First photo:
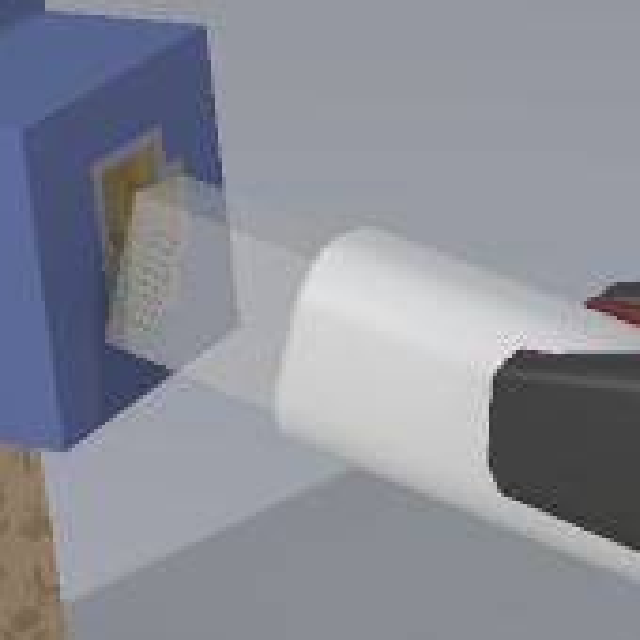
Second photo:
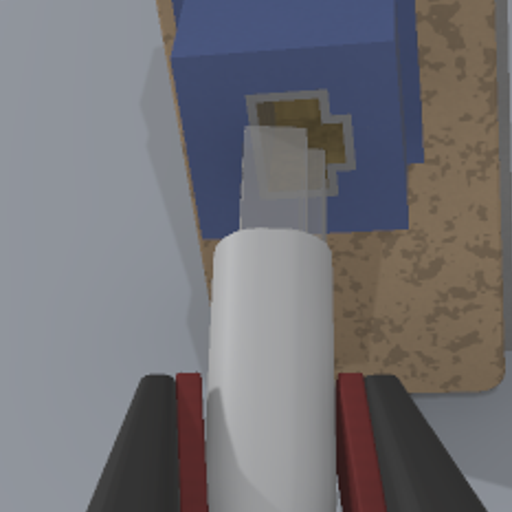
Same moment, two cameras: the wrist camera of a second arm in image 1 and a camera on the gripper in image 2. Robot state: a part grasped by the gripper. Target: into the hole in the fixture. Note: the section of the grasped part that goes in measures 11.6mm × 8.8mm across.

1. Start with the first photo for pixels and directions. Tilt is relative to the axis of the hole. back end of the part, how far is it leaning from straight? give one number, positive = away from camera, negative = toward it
+7°
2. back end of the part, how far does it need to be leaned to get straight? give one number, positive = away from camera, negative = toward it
-7°
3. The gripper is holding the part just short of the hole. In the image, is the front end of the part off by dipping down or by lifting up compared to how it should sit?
up
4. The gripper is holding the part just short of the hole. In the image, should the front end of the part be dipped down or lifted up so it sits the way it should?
down
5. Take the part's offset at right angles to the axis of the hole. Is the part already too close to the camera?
Yes
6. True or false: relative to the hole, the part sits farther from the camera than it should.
False
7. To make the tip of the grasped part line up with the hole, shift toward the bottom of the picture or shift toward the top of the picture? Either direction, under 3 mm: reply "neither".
neither
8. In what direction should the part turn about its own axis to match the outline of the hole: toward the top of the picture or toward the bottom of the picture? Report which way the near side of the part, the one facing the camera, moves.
Down
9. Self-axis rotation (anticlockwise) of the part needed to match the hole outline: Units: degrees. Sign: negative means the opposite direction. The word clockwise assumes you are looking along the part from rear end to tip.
10
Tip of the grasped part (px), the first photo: x=140, y=256
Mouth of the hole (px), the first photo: x=136, y=234
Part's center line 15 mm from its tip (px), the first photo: x=322, y=328
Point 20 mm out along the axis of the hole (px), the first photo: x=376, y=265
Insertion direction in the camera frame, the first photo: [-0.84, -0.11, 0.53]
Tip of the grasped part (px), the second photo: x=272, y=161
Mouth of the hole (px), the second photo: x=292, y=146
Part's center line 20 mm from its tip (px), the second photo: x=270, y=311
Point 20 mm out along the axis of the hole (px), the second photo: x=282, y=258
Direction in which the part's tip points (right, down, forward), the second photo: [0.06, -0.77, 0.64]
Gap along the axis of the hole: 0.0017 m
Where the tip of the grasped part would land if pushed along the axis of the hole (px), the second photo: x=273, y=152
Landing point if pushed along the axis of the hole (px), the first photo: x=121, y=253
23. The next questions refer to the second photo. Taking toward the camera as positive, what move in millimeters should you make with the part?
1.1 mm
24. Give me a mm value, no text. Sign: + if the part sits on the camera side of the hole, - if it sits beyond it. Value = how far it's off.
-1.1
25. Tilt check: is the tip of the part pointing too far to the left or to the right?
left
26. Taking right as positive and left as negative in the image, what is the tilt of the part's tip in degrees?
-4°
